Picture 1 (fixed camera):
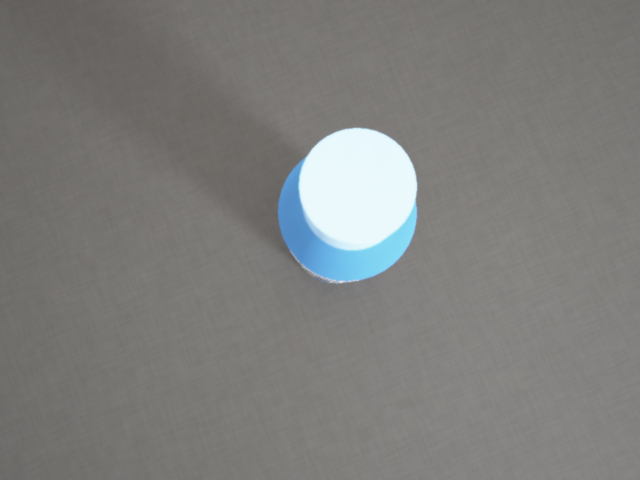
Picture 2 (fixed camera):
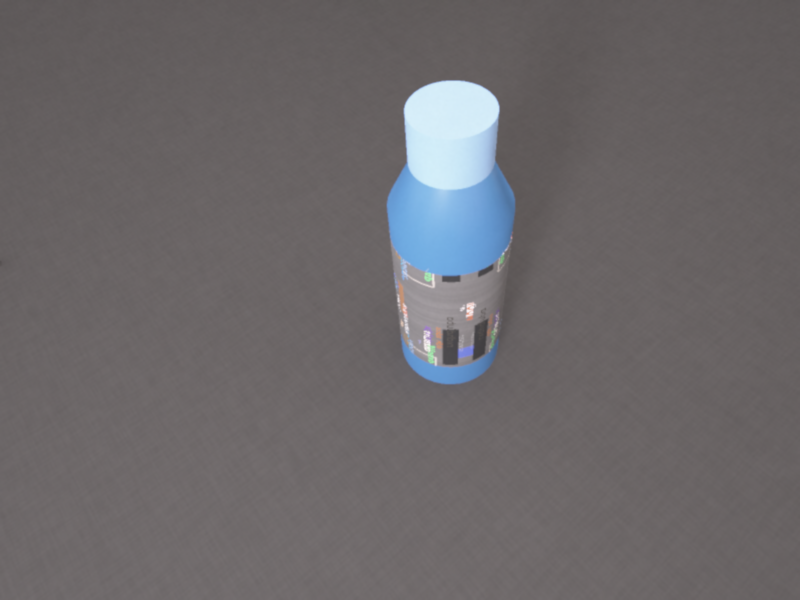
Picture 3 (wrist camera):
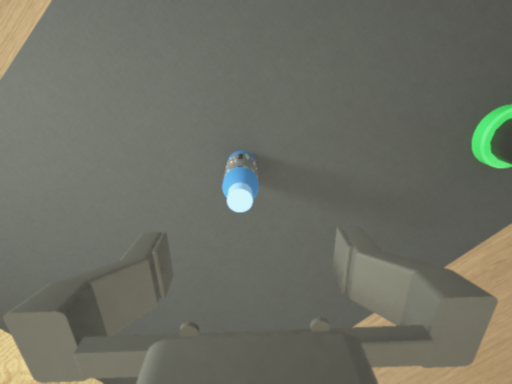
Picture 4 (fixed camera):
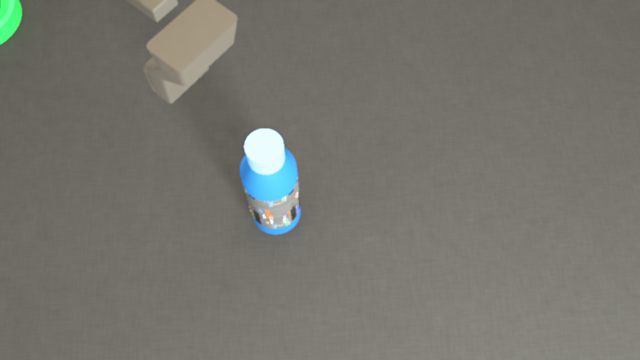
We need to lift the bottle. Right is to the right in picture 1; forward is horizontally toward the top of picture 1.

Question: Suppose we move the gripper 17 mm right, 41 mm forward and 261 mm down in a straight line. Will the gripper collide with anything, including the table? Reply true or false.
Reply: true
